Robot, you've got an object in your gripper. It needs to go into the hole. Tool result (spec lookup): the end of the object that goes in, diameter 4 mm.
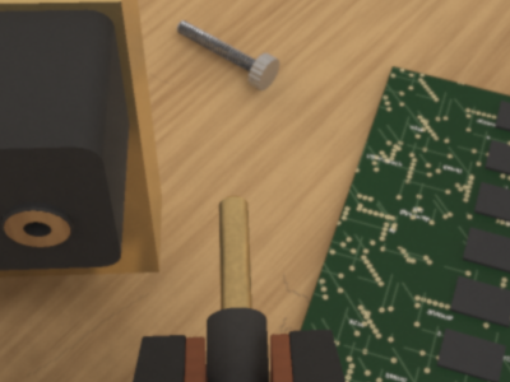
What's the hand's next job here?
Tilt the object's tail end 2 deg to the near side, pivoting on its leading end. Shift the object 28.3 mm left and 25.3 mm to the far side. Then slide it straight in.

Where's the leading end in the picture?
(233, 201)

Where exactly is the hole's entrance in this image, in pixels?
(37, 229)

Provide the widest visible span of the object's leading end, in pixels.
20 px

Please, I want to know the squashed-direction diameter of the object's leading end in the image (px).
11 px

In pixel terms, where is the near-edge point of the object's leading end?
(234, 195)

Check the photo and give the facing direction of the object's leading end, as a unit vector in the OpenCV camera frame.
[-0.06, -0.80, 0.59]

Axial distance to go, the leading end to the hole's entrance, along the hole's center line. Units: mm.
10.6 mm

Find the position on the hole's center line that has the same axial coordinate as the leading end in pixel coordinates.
(29, 287)

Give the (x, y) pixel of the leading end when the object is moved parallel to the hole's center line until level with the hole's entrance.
(231, 140)

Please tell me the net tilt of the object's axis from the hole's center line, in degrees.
2 deg
